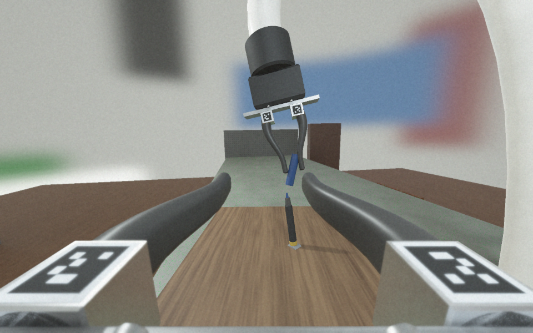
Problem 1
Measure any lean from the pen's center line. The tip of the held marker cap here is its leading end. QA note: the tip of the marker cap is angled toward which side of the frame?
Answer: Left
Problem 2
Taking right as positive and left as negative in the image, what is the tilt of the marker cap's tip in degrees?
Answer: -19.5°
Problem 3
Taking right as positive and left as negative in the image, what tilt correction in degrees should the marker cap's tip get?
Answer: 19.5°
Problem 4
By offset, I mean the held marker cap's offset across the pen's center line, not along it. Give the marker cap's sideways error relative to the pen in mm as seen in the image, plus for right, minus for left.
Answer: +5 mm
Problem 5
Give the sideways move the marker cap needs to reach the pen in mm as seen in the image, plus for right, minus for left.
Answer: -5 mm
